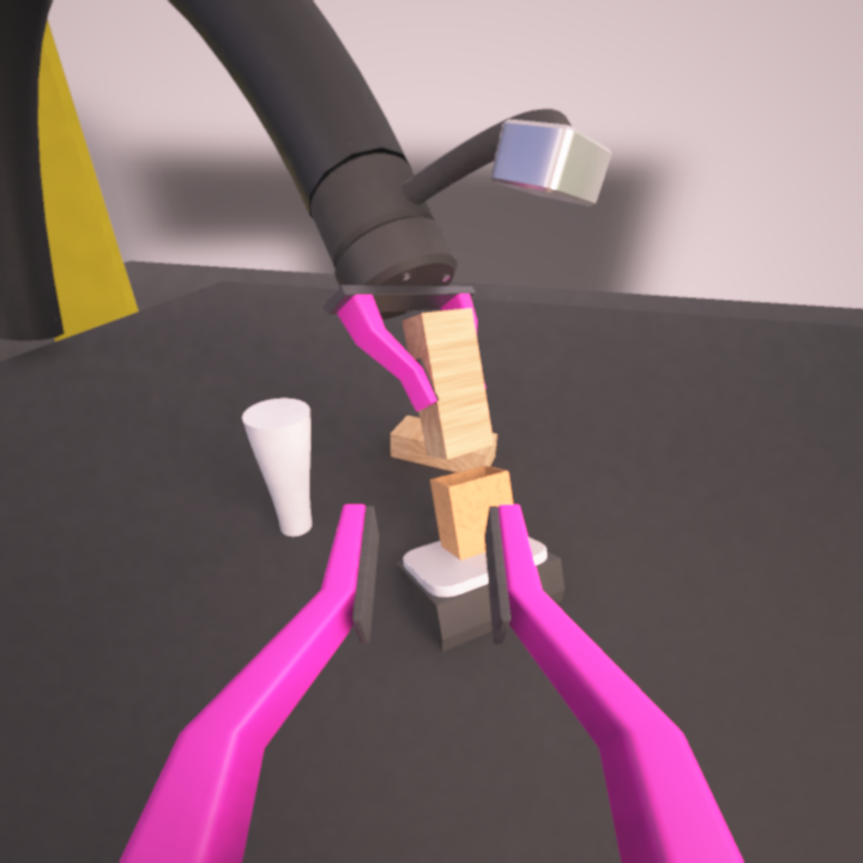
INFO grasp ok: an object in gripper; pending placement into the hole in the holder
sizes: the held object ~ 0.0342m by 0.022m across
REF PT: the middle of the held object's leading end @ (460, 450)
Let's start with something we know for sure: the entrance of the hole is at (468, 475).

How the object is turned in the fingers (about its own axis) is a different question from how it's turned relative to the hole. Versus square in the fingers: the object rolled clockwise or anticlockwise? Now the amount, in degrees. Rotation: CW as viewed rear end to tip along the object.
clockwise, 15.5 degrees
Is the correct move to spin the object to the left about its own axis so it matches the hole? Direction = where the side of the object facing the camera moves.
yes
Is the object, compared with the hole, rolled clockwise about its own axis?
no
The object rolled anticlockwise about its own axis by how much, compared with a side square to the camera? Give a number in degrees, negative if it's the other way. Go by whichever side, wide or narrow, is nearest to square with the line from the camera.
34.7
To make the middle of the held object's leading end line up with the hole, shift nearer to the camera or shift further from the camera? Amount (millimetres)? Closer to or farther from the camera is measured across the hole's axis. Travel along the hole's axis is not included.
Can't tell exactly from this view: probably between 16.0 mm nearer and 3.0 mm nearer. I'd look again from closer, or from another side.
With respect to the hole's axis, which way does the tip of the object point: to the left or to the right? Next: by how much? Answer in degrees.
right, 0.9 degrees
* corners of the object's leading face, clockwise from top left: (427, 456), (471, 442), (493, 444), (447, 459)
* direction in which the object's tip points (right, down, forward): [0.18, 0.97, 0.14]
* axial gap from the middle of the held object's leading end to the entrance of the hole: 14.6 mm
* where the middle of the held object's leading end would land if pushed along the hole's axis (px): (463, 473)
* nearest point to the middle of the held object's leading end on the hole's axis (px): (464, 451)
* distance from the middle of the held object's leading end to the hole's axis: 5.8 mm
